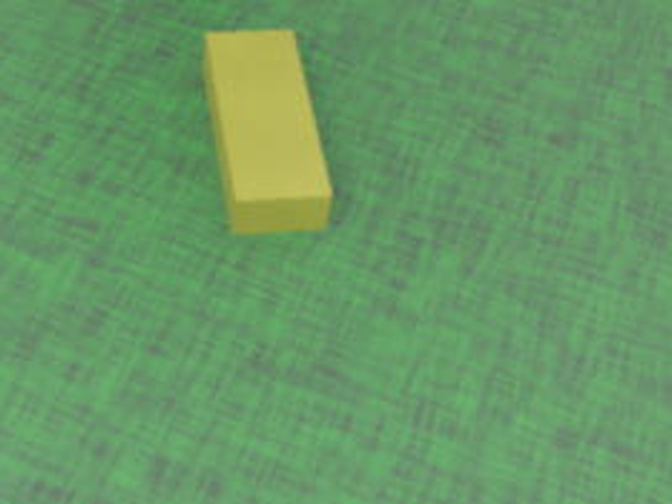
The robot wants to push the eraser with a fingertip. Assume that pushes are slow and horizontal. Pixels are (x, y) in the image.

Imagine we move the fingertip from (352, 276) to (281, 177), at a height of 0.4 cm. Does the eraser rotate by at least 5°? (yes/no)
no
